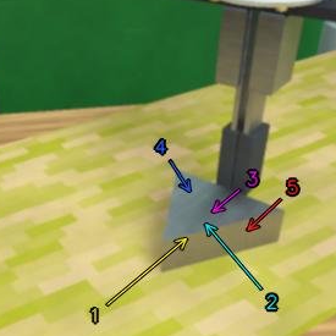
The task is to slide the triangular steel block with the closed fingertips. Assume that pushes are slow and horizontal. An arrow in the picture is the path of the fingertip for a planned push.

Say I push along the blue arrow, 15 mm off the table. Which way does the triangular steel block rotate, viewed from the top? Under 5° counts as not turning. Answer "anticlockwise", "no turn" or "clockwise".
anticlockwise
